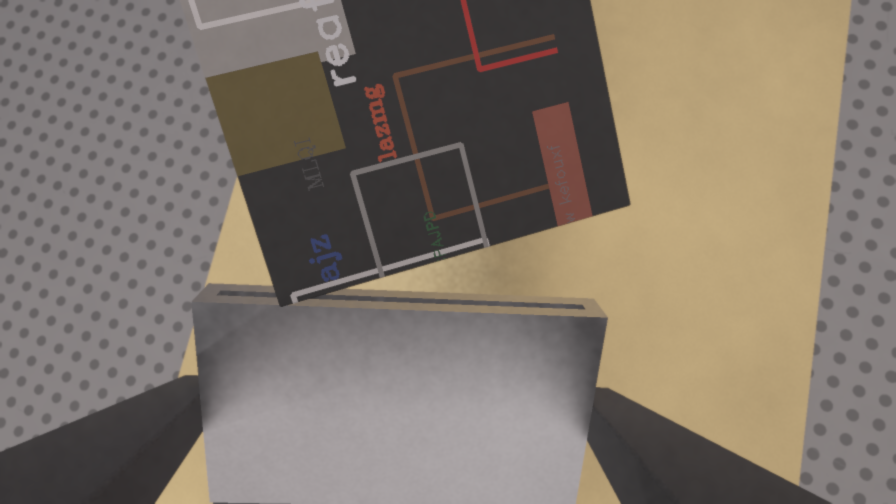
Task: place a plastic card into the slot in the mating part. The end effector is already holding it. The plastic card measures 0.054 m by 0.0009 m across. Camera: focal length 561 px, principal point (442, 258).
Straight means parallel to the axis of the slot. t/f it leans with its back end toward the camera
false
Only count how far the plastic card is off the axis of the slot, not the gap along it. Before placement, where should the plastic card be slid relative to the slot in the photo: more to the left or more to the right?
It should be slid more to the left.
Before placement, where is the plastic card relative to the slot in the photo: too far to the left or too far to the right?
It's too far to the right.
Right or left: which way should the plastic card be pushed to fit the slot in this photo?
It should be pushed to the left.
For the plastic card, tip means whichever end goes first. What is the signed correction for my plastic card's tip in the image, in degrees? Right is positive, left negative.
-18°
